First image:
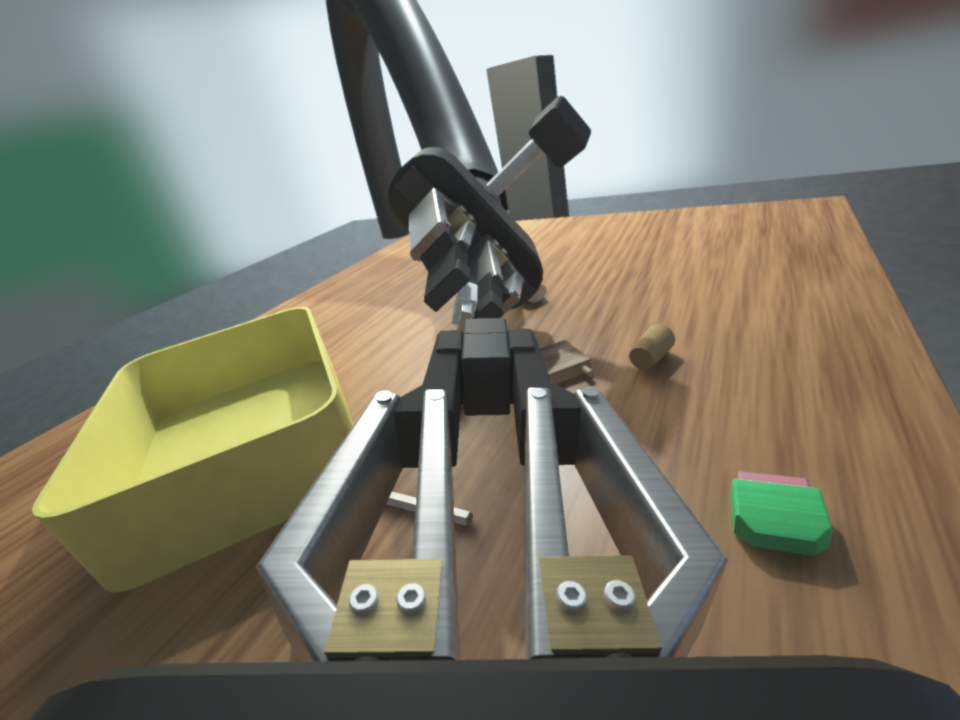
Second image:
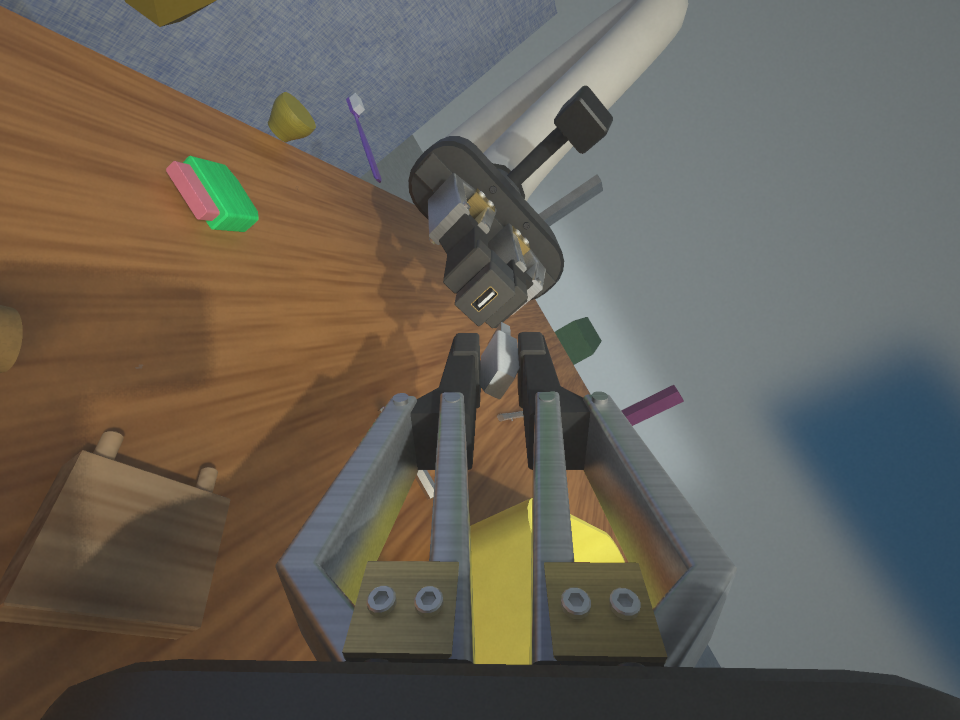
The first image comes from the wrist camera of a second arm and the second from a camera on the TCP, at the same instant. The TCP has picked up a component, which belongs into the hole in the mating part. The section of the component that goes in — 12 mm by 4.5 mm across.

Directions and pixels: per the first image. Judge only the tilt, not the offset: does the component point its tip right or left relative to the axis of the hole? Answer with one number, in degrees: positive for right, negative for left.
0
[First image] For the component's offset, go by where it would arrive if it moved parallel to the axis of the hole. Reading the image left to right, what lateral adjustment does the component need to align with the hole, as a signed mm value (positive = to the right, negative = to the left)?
+9.8 mm
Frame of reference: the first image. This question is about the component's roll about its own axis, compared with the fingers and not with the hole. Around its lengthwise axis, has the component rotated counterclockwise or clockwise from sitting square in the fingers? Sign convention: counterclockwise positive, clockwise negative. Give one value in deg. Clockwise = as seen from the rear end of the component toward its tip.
-30
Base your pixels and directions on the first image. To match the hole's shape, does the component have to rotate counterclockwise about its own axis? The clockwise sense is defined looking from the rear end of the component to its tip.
No
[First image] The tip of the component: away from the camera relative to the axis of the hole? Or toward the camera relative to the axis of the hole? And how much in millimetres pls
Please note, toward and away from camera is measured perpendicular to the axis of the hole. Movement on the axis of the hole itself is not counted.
Away, 1.1 mm
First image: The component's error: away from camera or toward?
Away from the camera.
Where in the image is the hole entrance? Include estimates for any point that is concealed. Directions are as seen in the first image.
(485, 345)
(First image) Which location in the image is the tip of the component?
(463, 324)
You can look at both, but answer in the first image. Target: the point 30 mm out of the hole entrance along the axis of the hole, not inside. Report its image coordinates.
(485, 314)
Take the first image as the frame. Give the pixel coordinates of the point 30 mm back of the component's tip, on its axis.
(465, 298)
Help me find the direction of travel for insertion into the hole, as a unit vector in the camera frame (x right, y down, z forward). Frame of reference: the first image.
[0.00, 0.50, -0.87]
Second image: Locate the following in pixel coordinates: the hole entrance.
(484, 299)
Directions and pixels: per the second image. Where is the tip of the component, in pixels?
(498, 334)
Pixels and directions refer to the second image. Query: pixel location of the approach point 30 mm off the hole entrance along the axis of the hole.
(483, 327)
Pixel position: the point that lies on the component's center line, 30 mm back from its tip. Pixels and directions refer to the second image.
(499, 371)
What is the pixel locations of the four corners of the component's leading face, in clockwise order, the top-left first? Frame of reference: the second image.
(501, 321), (510, 326), (496, 348), (487, 343)
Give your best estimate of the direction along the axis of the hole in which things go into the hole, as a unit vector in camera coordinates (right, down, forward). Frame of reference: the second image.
[0.03, -0.49, 0.87]
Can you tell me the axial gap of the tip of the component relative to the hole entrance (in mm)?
21.9 mm
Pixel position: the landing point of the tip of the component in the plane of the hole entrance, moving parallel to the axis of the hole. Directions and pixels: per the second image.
(498, 314)
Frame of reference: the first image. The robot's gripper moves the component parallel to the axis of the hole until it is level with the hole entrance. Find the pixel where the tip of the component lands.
(461, 347)
